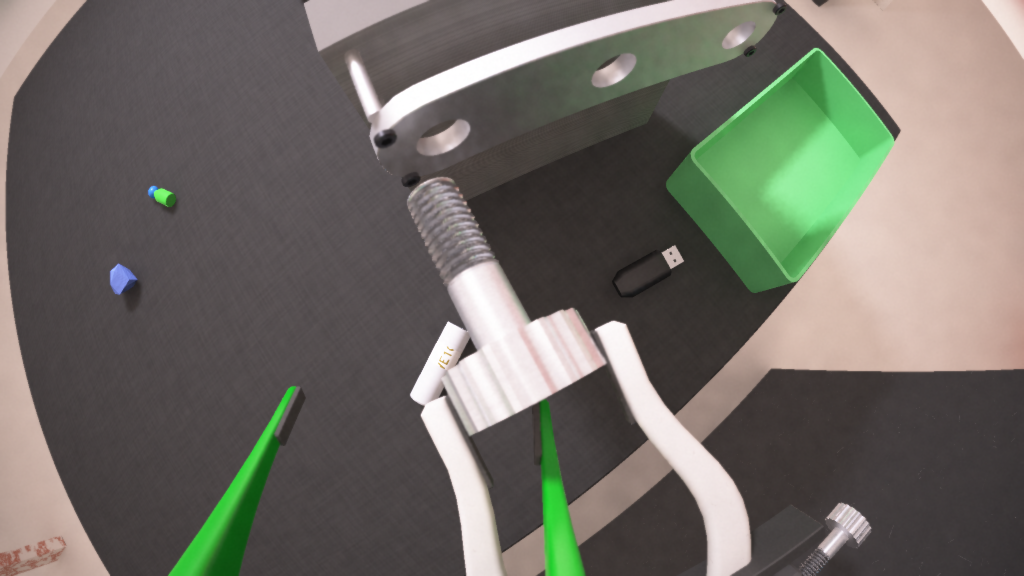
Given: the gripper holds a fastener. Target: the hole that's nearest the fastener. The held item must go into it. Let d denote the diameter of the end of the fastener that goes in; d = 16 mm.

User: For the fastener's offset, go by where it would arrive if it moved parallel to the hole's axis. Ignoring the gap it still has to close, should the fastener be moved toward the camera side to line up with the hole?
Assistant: Yes
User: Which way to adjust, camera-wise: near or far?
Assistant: Near.
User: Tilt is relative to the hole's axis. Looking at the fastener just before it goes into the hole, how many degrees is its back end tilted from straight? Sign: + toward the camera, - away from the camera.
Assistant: +7°
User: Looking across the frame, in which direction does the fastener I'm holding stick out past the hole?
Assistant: To the left.
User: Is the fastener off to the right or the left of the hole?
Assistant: It's off to the left.
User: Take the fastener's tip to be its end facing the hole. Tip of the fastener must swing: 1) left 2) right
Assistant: 2
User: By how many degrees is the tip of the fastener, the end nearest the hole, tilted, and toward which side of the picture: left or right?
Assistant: 2° to the left
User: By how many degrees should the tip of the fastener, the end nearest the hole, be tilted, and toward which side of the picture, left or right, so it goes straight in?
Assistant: 2° to the right
